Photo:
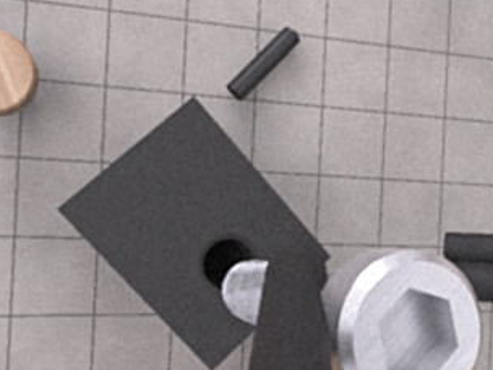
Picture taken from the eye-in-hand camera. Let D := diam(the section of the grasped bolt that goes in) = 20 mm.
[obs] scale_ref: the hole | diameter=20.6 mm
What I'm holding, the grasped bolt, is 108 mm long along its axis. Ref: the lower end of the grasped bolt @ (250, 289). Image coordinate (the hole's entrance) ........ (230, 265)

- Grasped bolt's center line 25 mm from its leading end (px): (274, 295)
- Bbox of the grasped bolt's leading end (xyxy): [224, 262, 276, 316]
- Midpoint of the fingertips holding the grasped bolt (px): (338, 315)
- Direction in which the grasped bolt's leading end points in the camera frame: [-0.38, 0.06, 0.92]
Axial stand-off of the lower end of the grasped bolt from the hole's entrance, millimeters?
Hard to tell when looking along the axis: probably 34 to 61 mm. A side view would help.
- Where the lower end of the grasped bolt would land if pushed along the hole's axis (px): (229, 274)
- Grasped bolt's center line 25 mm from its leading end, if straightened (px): (268, 301)
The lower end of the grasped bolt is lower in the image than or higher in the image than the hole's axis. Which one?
Lower
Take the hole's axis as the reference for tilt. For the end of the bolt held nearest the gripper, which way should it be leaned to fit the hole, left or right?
left
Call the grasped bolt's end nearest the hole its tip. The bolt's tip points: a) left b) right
a
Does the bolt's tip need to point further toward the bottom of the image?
No
